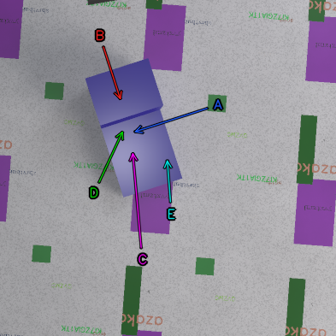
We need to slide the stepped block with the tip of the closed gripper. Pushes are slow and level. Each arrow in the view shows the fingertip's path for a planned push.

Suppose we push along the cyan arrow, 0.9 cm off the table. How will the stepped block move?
It slides, and turns counterclockwise by about 10° (seen from above).
